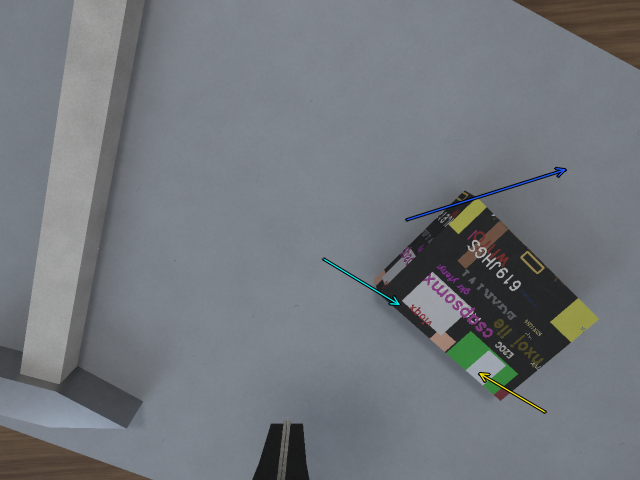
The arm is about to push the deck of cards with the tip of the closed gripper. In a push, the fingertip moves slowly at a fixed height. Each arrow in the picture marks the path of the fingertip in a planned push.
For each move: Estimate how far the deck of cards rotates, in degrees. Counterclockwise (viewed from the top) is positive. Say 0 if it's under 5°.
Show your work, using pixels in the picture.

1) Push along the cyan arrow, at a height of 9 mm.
Center of mass: (483, 298)
Path: (323, 259) to (398, 304)
Looking along the push, its line passes 27 mm right of the center of mass.
Pushing on the right turns it counterclockwise.
Answer: 9
